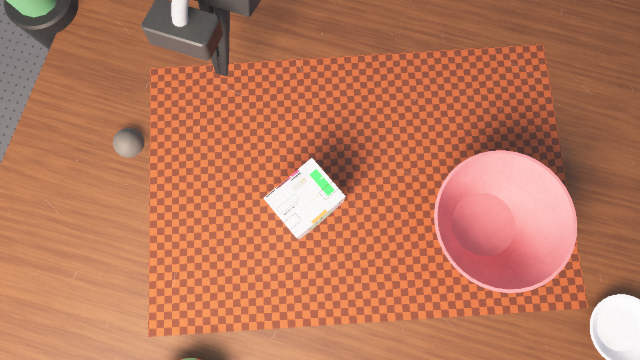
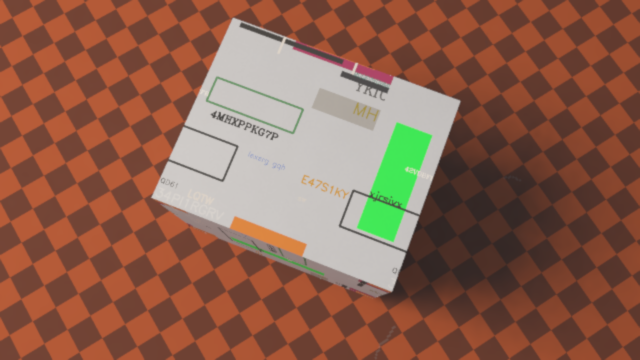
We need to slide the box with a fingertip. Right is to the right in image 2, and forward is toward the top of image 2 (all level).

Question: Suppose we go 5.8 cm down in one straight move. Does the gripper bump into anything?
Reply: Yes.
